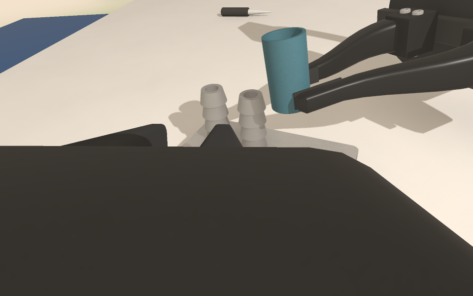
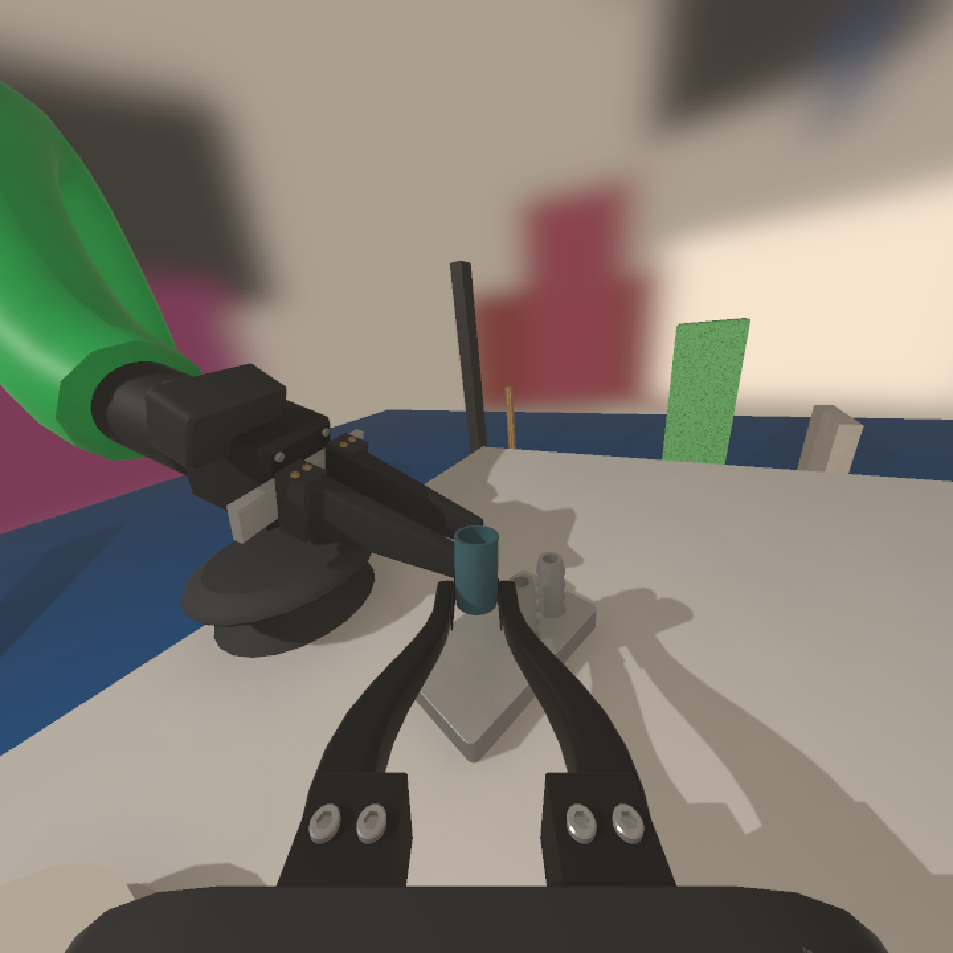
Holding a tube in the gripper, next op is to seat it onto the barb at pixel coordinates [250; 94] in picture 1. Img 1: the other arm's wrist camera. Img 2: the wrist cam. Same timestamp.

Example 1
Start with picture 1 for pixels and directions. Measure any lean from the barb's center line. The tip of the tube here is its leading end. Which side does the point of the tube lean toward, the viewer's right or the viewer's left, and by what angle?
The viewer's right, 6°
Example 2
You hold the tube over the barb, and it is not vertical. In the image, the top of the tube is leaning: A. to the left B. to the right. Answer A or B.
A
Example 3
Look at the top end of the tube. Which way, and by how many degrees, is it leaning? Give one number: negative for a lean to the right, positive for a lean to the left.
+6°
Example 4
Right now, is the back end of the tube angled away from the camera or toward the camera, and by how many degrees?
Away from the camera, 3 degrees
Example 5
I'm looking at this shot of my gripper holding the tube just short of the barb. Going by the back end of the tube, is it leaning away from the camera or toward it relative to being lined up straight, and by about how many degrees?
Away from the camera, 3°
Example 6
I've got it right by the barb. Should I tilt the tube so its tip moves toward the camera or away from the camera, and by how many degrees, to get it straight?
Tip away from the camera, 3°
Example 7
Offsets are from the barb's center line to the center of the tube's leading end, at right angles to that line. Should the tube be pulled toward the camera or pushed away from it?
pushed
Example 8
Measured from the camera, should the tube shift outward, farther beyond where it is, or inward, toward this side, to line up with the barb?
Outward
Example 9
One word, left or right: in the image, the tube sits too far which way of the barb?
right
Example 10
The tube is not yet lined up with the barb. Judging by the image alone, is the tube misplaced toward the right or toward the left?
Toward the right
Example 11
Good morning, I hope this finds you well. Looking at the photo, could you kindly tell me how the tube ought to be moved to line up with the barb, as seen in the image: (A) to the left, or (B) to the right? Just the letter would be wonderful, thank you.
A
